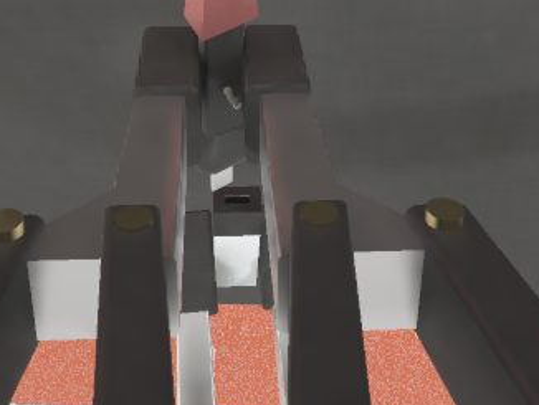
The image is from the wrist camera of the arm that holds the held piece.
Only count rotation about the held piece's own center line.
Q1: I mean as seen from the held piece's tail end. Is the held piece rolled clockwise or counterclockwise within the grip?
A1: Counterclockwise
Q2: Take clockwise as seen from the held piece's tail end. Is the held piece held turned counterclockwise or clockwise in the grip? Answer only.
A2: Counterclockwise
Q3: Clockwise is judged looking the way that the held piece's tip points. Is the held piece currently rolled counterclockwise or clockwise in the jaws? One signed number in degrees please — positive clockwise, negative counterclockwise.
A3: -28
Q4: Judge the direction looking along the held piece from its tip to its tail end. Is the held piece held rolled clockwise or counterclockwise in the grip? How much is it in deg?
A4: Clockwise, 28°
